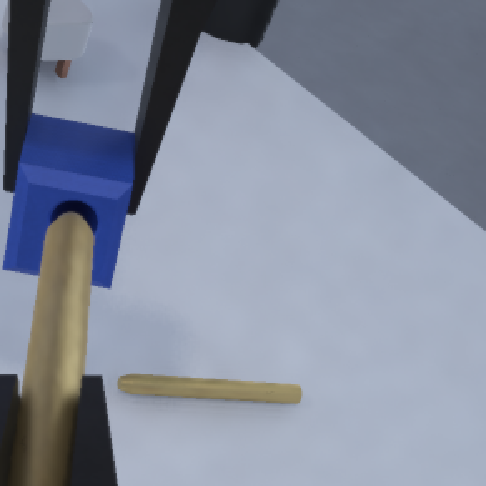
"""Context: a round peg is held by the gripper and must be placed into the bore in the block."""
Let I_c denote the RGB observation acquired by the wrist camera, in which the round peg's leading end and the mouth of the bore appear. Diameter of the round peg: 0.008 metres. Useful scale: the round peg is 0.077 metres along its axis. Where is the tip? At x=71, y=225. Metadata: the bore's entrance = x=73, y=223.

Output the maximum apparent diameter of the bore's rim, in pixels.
48
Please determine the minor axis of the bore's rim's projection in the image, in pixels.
43
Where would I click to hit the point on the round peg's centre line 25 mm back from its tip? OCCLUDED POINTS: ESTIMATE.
x=62, y=302
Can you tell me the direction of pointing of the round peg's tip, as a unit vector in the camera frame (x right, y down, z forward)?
[0.01, -0.53, 0.85]
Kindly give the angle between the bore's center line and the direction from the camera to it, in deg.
27
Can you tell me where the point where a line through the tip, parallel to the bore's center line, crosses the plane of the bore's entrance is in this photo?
x=74, y=197
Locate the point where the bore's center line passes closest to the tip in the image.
x=69, y=253
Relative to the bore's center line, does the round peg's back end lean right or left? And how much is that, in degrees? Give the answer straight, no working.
1° right
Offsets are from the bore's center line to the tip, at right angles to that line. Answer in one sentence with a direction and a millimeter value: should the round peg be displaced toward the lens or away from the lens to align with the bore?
It should be displaced 5.2 mm away from the lens.
